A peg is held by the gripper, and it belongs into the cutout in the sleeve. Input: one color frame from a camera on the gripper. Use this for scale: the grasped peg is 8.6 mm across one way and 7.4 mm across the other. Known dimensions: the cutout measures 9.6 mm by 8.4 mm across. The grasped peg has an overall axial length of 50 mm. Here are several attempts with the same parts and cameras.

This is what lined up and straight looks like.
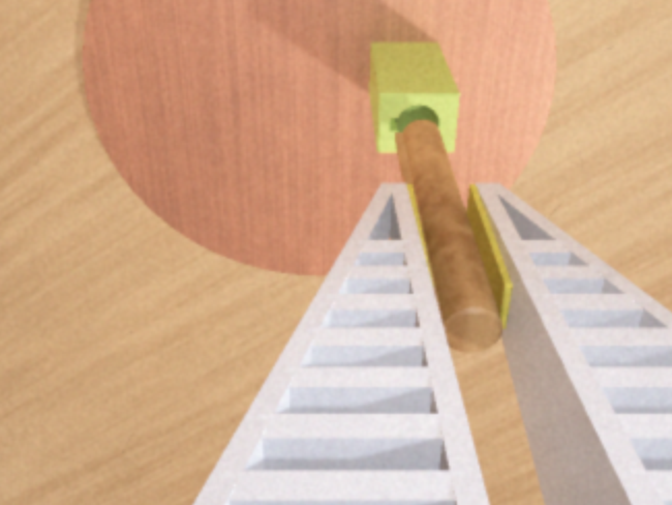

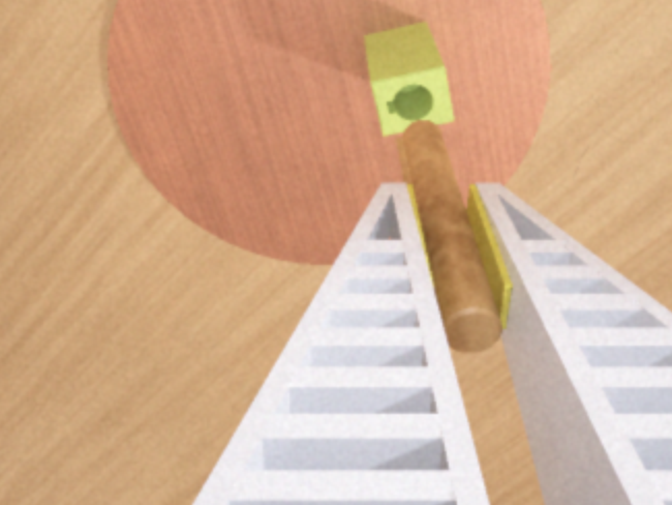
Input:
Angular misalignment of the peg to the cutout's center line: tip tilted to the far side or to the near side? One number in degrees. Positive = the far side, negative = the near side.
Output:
0.0
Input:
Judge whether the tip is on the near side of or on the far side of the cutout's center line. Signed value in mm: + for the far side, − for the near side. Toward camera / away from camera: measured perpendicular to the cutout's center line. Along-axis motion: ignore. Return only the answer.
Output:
0

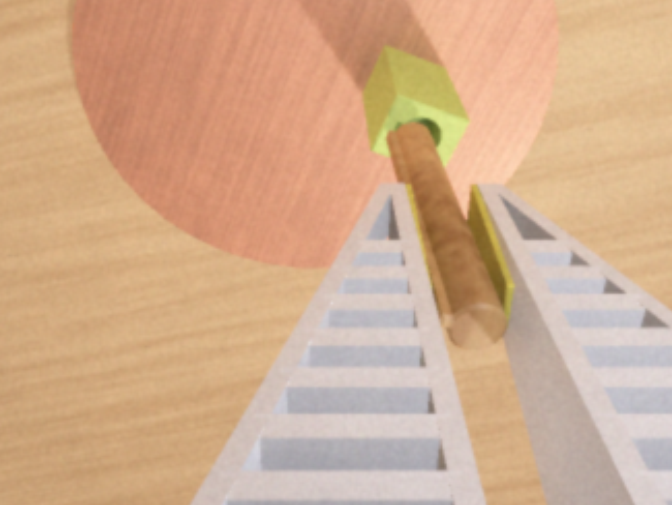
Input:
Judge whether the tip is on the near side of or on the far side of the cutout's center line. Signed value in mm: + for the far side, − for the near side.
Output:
-2

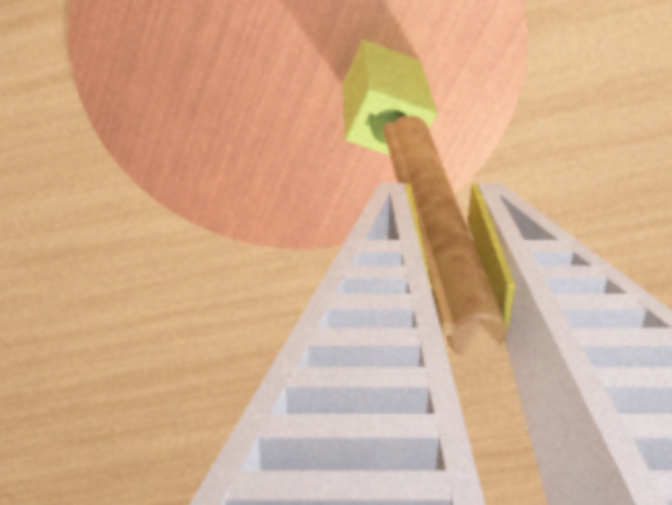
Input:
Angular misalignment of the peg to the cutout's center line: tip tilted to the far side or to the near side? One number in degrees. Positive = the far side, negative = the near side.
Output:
-2.7
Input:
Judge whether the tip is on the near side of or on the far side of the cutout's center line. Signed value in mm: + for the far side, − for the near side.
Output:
-5

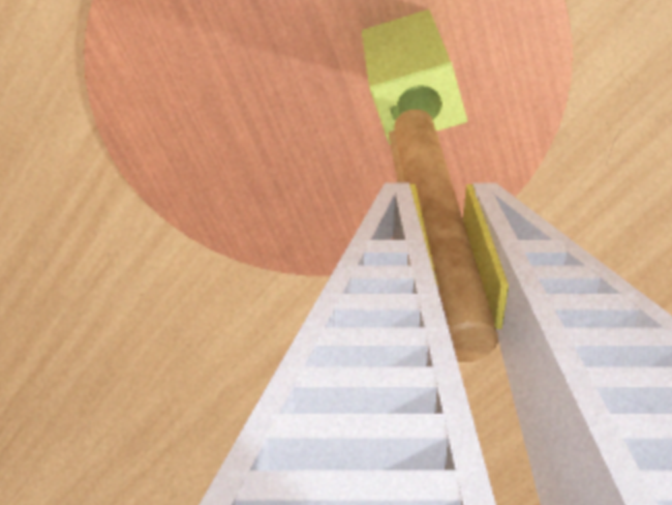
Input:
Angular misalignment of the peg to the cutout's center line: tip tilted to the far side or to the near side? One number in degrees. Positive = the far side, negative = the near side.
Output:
-3.3
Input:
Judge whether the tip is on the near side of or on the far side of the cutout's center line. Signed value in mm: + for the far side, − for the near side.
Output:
3

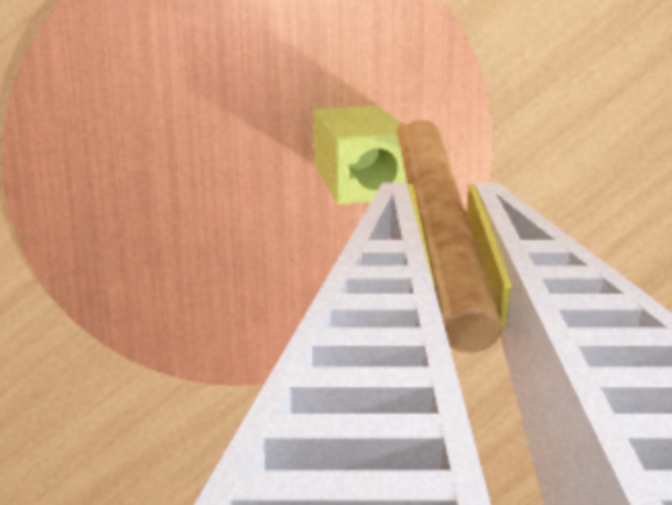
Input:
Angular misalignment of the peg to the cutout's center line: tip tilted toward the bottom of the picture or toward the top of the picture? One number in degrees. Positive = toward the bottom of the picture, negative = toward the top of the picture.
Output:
-14.8
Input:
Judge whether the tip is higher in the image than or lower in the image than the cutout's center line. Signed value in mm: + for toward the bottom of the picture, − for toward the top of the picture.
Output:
-6

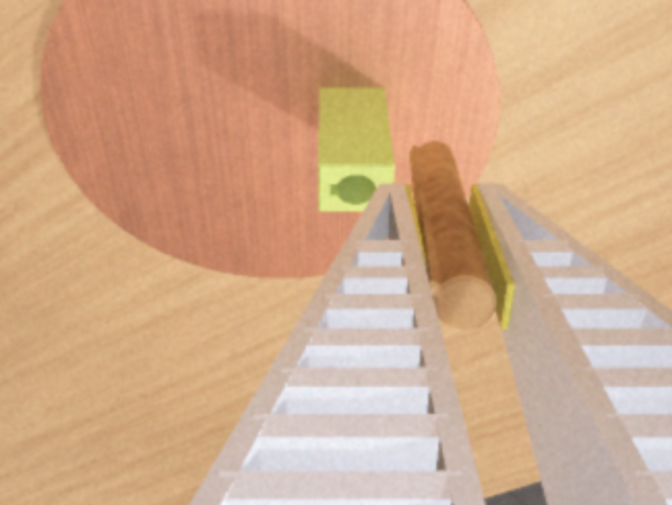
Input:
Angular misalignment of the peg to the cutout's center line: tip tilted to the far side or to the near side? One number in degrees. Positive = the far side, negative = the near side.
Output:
20.2
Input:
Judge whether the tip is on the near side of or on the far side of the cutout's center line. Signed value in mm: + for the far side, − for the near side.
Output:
-10

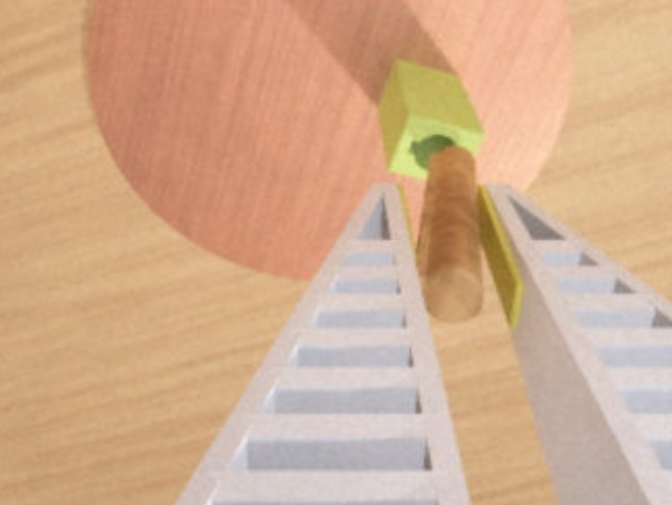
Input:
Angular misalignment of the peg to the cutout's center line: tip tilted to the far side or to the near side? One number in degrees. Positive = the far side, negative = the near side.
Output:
15.0
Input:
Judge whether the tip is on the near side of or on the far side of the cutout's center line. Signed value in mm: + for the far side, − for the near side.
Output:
2
